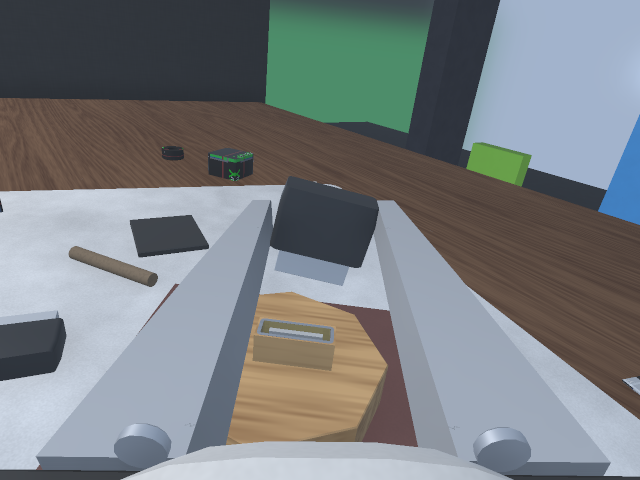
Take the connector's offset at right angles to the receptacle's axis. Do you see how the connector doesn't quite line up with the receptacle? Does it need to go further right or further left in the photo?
It needs to go further left.

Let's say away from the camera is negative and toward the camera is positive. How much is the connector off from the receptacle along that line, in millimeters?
-5 mm

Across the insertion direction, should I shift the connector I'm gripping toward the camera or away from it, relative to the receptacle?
I should shift it toward the camera.

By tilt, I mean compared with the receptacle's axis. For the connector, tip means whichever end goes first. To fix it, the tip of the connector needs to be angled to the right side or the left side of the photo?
It needs to be angled to the right side.

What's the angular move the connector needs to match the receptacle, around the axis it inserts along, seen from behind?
3 degrees clockwise
